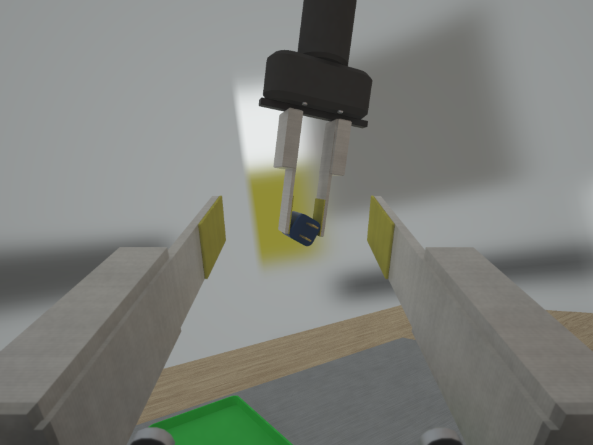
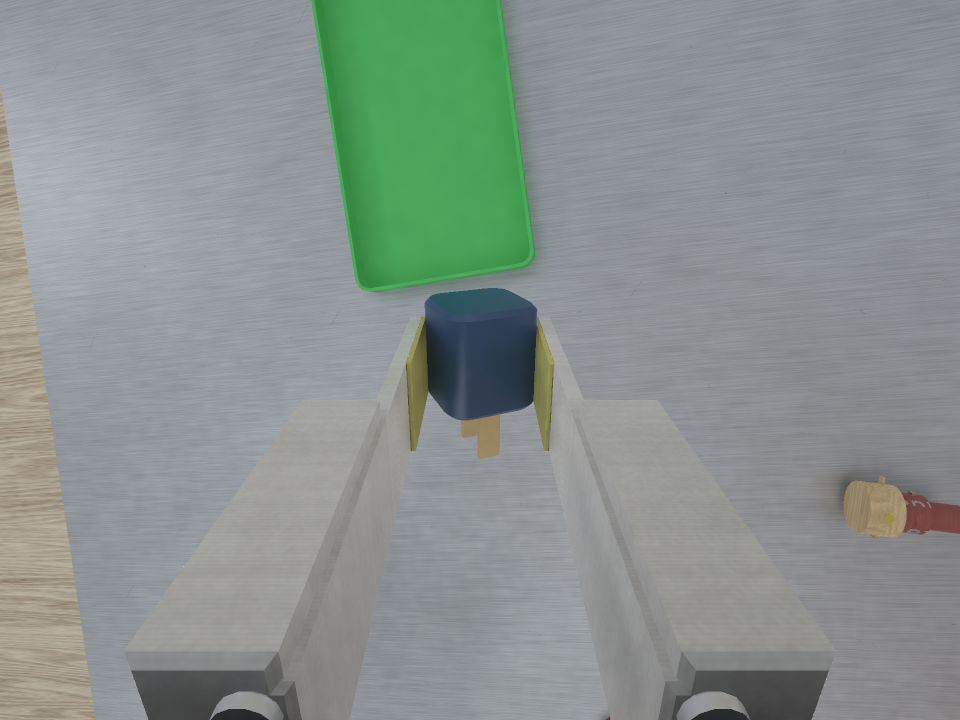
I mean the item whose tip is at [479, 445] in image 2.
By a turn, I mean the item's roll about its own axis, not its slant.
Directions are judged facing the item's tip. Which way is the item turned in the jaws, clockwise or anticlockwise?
clockwise
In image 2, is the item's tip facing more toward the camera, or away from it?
away
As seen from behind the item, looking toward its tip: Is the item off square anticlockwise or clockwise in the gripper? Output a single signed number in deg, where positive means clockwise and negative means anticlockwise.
-23
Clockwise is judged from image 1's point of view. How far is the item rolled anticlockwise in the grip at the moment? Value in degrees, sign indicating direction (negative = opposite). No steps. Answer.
-23
